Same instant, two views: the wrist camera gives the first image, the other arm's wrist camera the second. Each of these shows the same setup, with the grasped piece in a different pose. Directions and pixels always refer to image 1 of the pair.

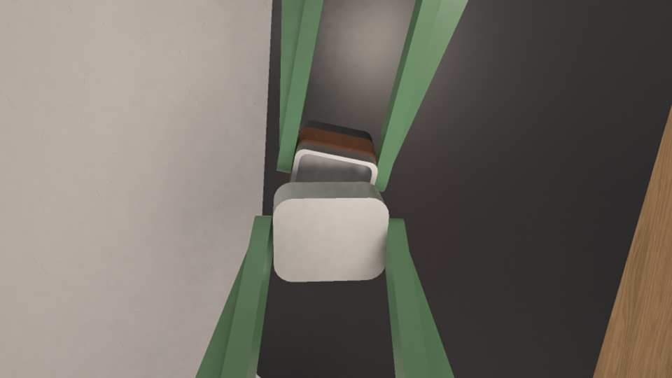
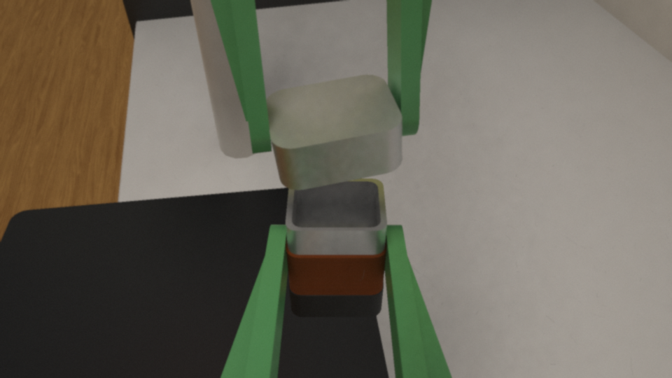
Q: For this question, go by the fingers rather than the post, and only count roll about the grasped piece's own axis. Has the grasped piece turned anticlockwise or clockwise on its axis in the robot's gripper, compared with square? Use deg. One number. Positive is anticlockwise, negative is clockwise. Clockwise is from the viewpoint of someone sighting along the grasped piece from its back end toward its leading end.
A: 0
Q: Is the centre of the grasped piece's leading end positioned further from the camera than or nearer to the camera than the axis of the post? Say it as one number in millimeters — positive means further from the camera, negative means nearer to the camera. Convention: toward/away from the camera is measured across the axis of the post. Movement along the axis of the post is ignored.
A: 6.5
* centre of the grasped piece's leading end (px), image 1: (327, 221)
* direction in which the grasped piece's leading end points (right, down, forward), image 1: [-0.09, -0.34, 0.93]

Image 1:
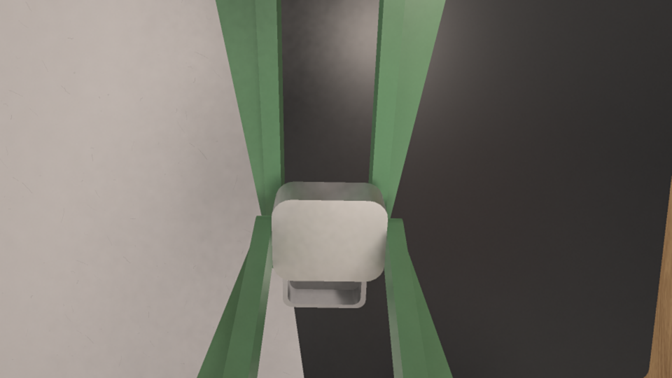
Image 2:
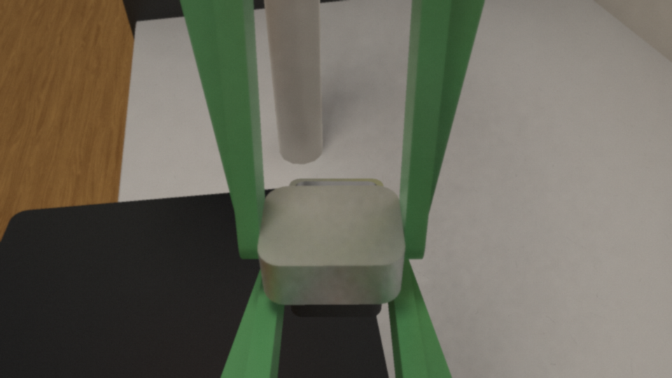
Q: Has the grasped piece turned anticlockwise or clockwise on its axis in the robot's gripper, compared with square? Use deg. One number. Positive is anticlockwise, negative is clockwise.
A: 0
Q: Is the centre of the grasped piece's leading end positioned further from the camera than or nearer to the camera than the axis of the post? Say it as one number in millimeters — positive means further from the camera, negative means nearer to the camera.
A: -19.8
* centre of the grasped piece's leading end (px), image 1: (328, 220)
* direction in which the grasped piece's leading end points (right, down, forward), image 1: [-0.02, -0.38, 0.92]

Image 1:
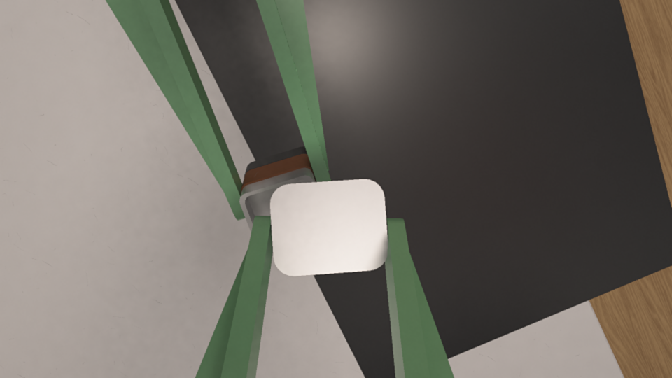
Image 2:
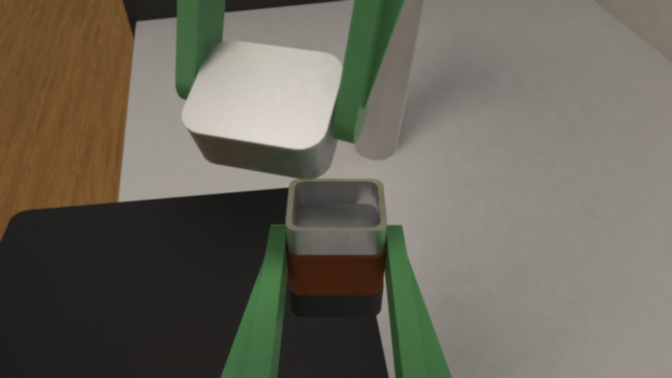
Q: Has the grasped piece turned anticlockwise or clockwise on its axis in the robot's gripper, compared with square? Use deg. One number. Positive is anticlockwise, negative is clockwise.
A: 5
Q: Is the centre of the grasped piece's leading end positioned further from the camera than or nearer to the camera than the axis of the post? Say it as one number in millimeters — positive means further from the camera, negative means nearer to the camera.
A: -3.9
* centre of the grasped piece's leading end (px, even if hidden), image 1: (328, 225)
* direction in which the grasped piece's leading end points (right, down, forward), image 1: [-0.04, 0.04, 1.00]

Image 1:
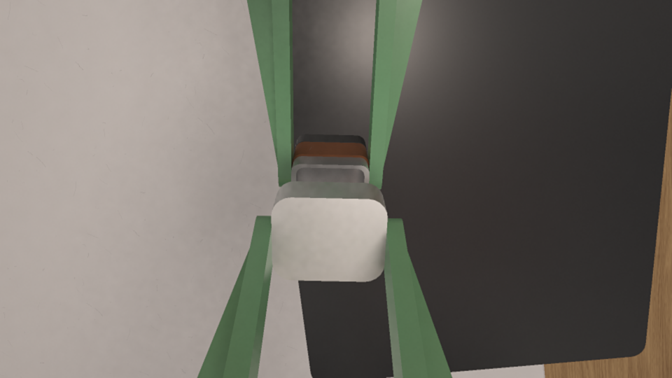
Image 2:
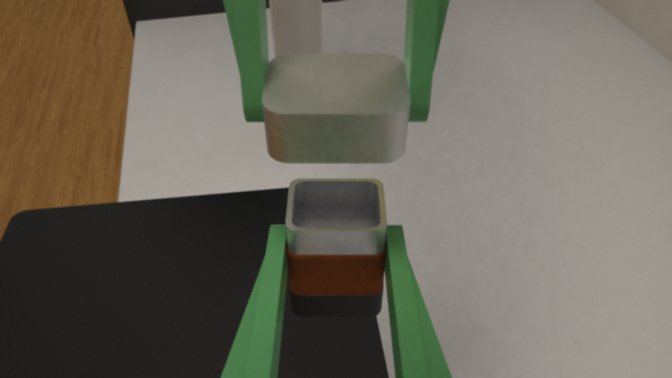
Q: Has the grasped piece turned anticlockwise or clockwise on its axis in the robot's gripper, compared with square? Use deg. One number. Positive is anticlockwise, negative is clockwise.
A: 0
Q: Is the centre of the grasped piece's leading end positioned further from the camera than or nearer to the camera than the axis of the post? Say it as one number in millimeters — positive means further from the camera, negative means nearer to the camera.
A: 0.0
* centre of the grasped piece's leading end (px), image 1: (329, 221)
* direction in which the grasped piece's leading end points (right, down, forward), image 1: [0.00, -0.34, 0.94]

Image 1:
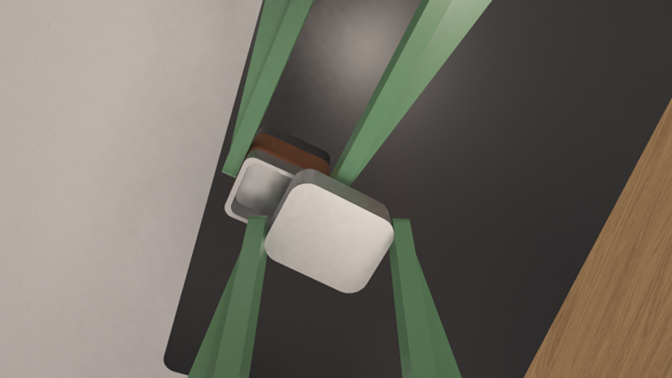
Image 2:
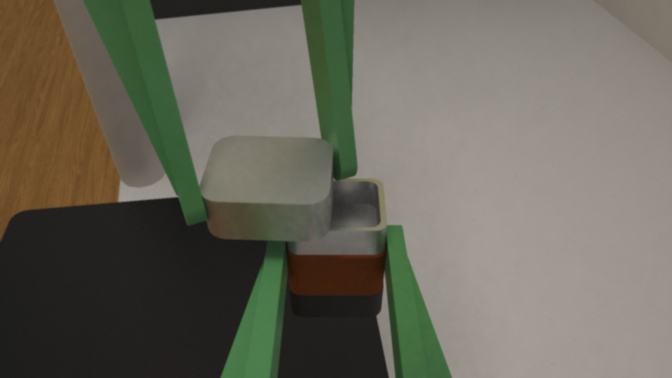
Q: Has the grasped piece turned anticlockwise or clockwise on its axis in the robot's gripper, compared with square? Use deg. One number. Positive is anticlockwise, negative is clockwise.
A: -27
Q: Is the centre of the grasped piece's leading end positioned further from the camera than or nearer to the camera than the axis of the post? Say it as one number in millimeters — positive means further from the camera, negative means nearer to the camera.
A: 3.4
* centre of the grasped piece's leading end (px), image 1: (329, 221)
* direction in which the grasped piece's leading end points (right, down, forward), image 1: [-0.01, -0.33, 0.94]

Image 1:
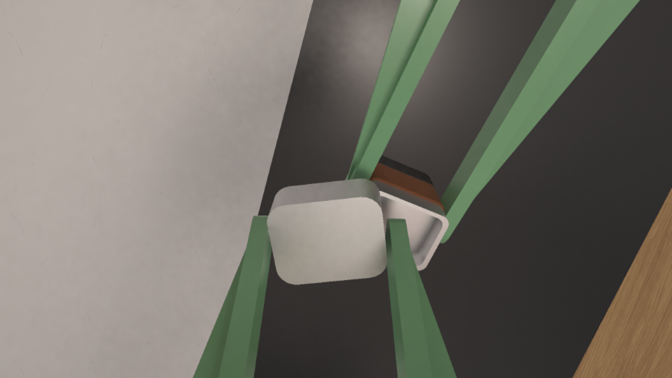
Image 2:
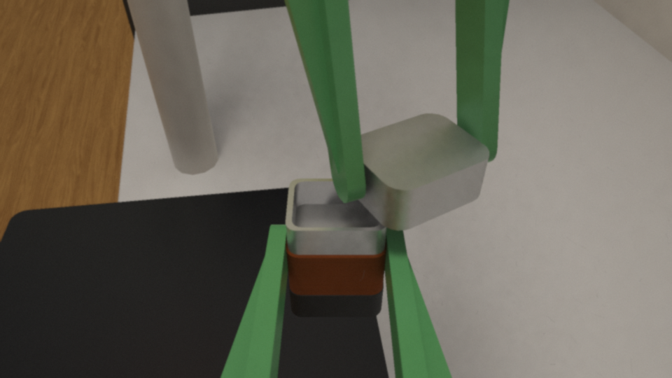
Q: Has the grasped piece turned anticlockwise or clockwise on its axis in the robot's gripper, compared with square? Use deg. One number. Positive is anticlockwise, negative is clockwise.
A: 9
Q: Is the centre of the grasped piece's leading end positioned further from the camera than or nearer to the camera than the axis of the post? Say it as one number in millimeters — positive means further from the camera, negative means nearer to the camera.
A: -6.7
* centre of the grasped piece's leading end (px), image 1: (330, 220)
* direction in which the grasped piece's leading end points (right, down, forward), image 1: [0.03, -0.39, 0.92]
